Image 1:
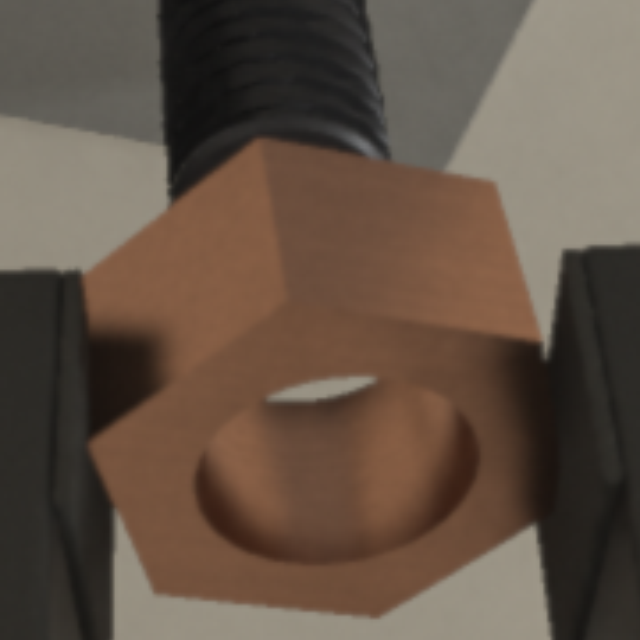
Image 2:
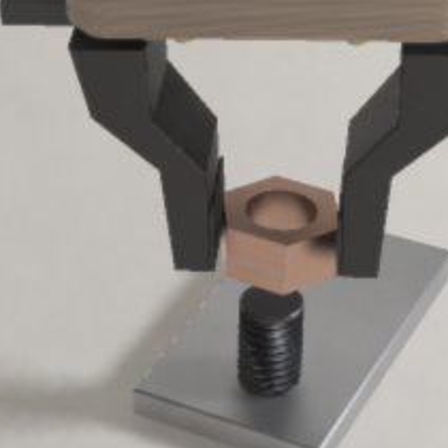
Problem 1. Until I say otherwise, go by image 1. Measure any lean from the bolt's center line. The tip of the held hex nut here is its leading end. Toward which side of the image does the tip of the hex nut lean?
Left
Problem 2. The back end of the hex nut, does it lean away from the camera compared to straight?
No
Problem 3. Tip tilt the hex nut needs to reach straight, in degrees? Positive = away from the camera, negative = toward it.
-2°
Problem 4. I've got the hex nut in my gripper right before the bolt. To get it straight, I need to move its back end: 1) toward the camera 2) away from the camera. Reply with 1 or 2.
2
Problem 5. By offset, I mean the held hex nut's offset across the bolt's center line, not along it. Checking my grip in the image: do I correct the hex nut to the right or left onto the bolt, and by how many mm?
Left, 0.9 mm
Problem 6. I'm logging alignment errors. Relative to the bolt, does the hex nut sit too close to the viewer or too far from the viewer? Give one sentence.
It sits too close to the viewer.
